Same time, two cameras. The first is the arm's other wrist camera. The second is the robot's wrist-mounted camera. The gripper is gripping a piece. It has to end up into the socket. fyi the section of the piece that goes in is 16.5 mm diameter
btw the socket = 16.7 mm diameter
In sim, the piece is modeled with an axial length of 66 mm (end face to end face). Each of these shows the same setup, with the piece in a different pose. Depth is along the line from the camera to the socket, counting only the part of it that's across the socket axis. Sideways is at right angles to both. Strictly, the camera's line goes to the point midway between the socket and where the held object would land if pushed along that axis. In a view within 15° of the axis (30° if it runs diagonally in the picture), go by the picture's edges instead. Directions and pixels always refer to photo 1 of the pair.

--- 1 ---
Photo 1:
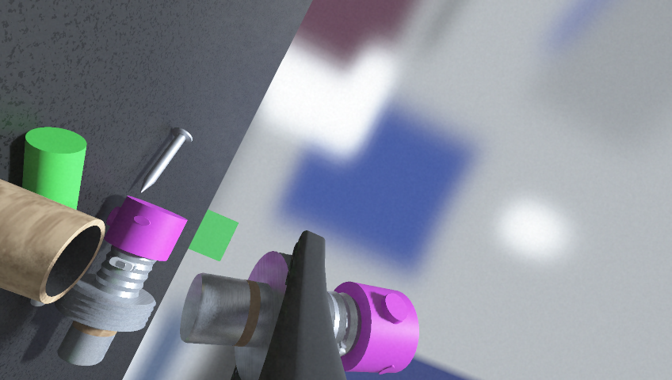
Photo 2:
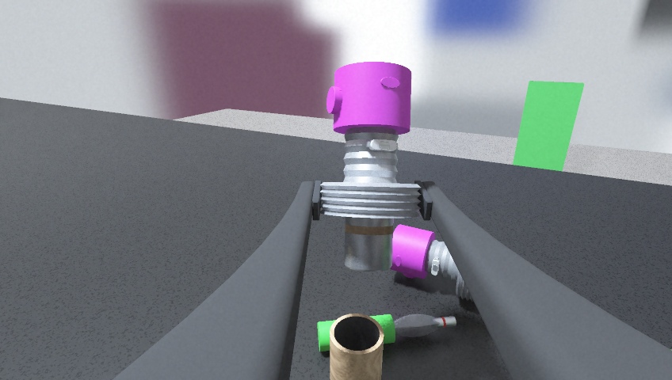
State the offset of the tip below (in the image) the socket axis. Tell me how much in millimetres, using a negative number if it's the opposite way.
0

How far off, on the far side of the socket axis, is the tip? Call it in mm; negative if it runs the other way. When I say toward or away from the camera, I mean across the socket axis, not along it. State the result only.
5
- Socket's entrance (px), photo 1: (75,260)
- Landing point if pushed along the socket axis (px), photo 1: (82,264)
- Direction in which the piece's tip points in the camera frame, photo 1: [-0.82, -0.29, -0.50]
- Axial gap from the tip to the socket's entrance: 27 mm

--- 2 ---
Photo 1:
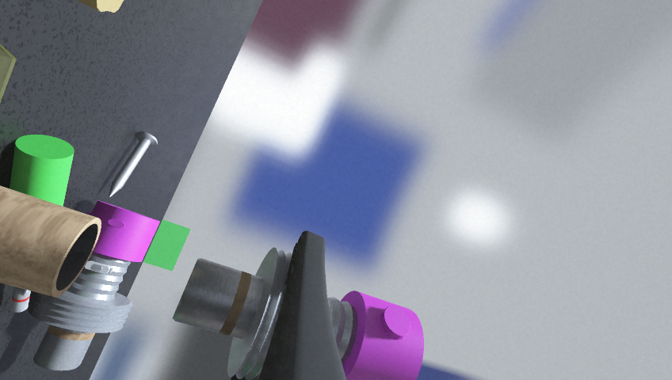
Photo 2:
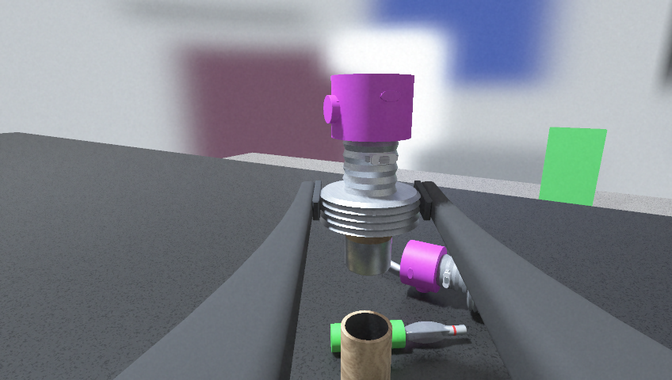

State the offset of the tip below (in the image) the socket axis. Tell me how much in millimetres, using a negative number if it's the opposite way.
0

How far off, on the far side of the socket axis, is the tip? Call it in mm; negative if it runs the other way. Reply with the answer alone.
0
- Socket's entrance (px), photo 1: (78,256)
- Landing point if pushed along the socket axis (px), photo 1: (78,255)
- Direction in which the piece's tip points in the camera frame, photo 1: [-0.89, -0.37, -0.27]
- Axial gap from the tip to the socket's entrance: 26 mm

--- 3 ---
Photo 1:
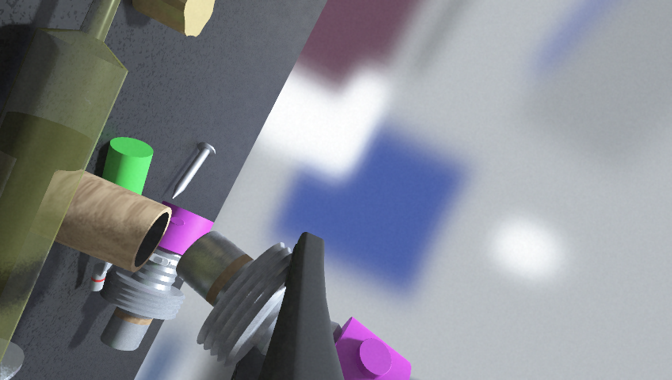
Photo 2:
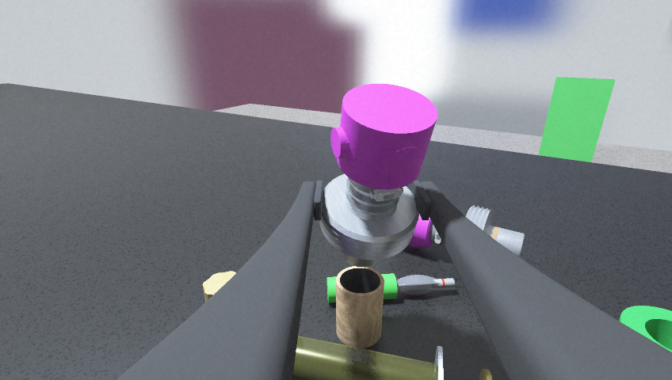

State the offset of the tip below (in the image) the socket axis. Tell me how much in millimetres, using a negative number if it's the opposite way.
-1

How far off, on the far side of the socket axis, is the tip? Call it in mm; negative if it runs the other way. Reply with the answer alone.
2
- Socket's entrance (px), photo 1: (152,239)
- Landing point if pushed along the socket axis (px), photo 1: (156,235)
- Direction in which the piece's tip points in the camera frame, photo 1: [-0.80, -0.58, 0.17]
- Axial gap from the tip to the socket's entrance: 13 mm

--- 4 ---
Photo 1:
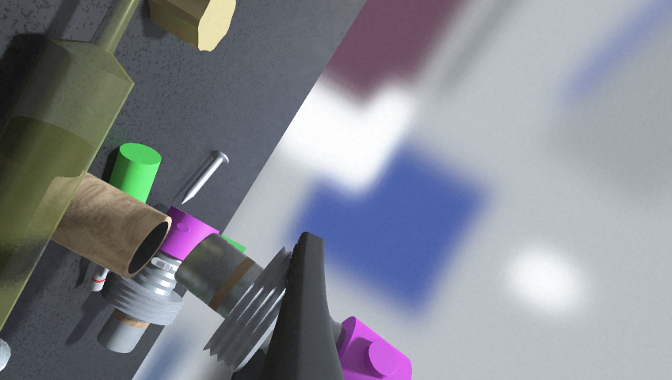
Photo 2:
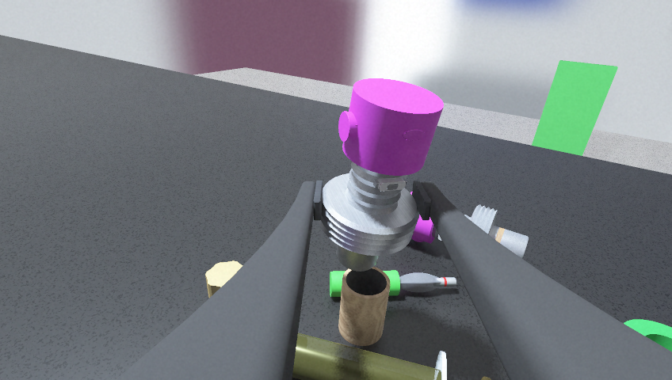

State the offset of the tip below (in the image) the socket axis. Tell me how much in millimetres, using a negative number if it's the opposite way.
-4

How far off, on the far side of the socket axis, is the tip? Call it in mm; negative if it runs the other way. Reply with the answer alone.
-3
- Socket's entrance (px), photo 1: (149,247)
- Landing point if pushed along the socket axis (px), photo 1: (155,233)
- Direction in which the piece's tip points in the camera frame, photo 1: [-0.79, -0.61, 0.01]
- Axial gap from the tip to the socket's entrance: 13 mm

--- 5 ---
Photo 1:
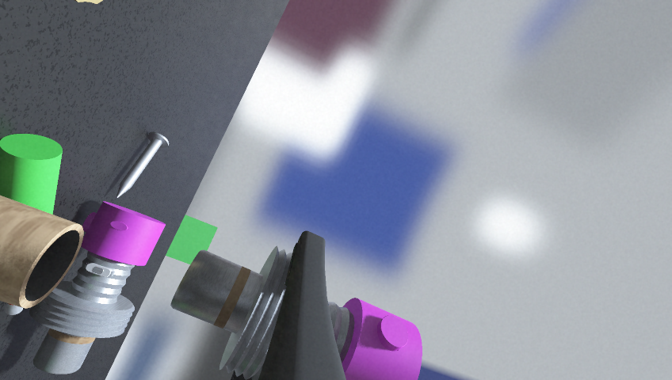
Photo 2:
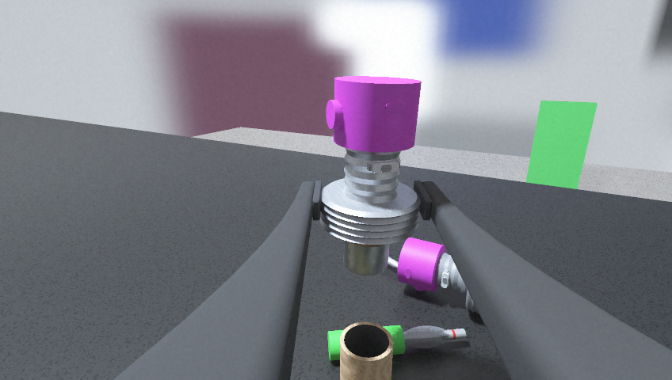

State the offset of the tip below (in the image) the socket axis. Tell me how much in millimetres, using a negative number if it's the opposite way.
-7

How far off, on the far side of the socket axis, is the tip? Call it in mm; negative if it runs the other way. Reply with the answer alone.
8
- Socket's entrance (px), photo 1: (54,264)
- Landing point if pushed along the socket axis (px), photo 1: (83,240)
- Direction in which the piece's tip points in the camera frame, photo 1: [-0.88, -0.44, -0.17]
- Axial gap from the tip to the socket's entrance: 26 mm
